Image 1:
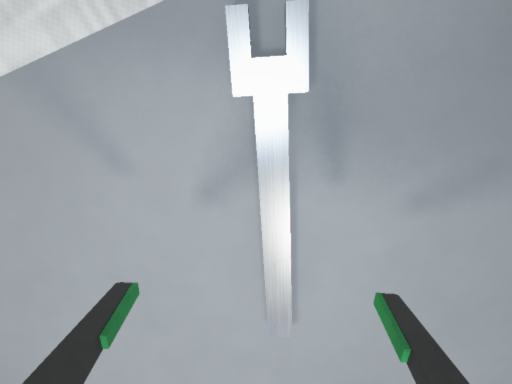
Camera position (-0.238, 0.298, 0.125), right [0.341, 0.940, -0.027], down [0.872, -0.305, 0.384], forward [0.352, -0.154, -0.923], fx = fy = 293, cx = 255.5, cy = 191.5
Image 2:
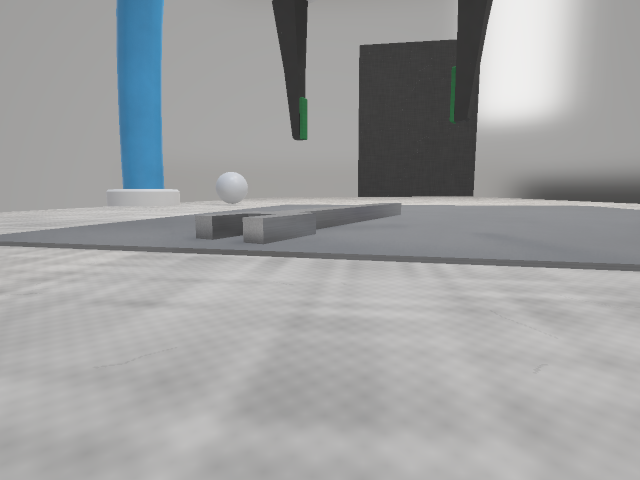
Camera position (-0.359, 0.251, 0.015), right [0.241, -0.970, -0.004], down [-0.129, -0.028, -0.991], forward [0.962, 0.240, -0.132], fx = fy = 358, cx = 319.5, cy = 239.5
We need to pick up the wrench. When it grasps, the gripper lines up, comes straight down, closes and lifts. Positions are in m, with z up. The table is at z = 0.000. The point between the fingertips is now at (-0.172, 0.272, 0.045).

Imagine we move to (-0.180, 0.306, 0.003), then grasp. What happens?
It's held firmly, and lifts cleanly.

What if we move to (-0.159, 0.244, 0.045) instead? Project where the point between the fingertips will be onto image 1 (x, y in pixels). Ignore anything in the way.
(198, 337)

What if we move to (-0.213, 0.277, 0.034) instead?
(228, 172)
